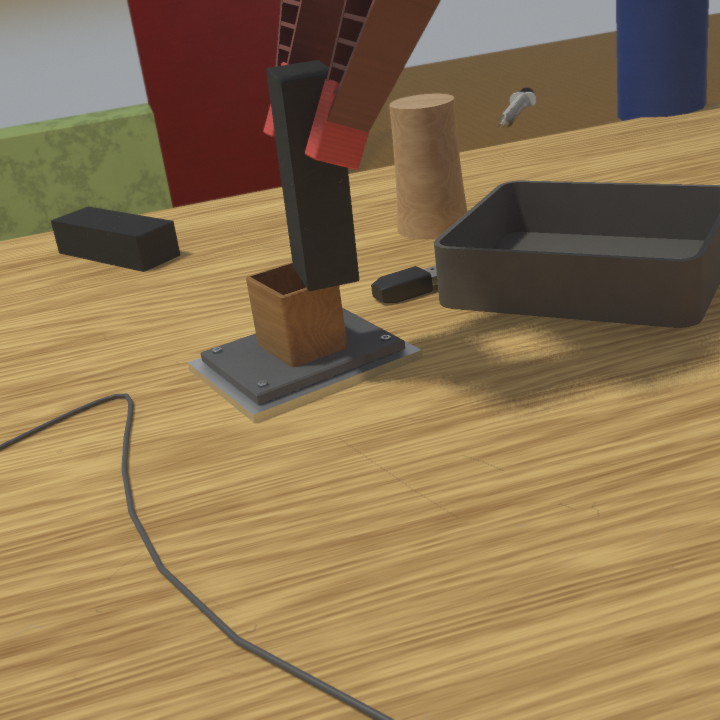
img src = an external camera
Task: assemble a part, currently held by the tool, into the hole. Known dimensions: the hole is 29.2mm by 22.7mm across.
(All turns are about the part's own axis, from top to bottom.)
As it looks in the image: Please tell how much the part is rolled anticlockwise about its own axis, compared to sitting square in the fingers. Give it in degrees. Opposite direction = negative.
-11
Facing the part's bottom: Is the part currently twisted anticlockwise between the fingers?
Yes
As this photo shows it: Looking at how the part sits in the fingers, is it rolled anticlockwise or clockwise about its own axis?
Clockwise
